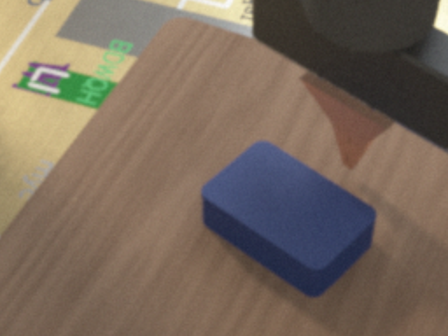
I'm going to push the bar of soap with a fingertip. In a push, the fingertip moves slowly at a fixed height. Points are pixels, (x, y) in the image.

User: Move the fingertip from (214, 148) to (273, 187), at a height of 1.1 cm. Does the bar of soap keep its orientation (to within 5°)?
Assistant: No
